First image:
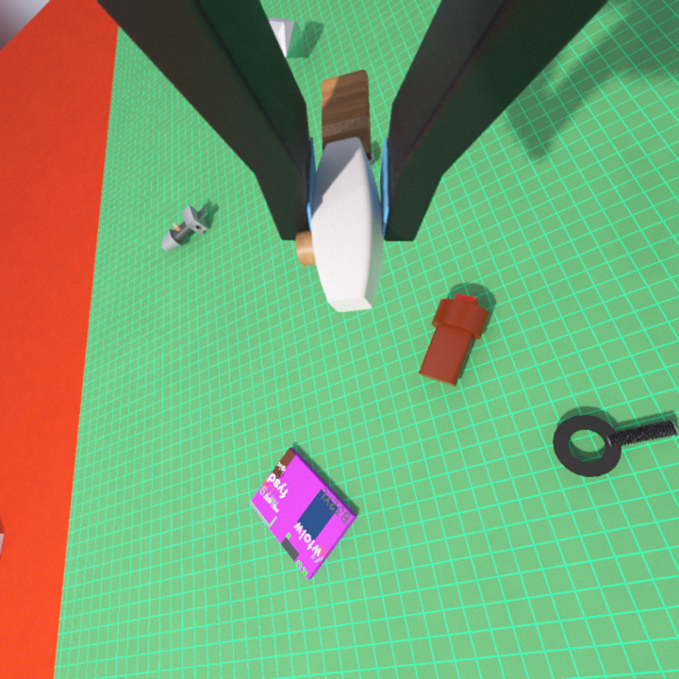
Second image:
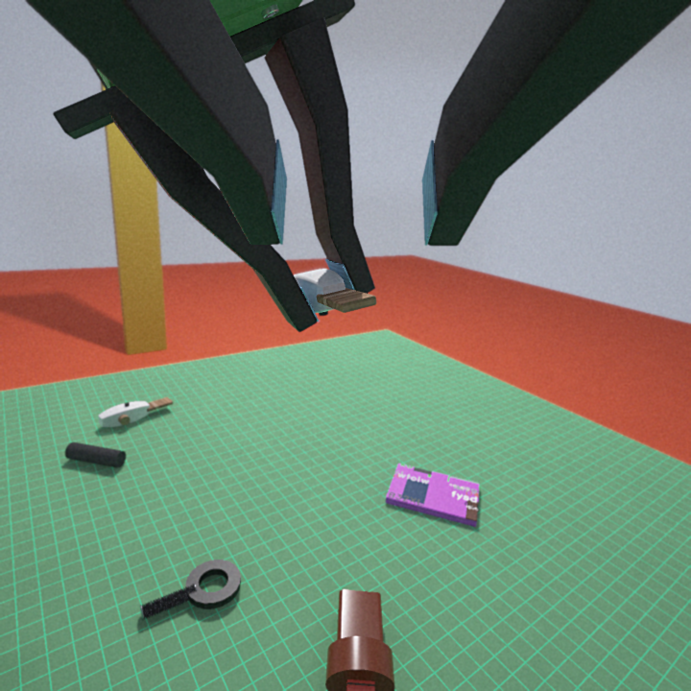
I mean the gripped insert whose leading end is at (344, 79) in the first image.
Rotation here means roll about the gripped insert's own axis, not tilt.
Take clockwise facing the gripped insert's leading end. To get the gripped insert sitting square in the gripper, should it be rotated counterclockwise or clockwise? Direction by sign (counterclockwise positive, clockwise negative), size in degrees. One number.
17
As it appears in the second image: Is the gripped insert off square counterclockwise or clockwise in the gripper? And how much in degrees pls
Clockwise, 17°
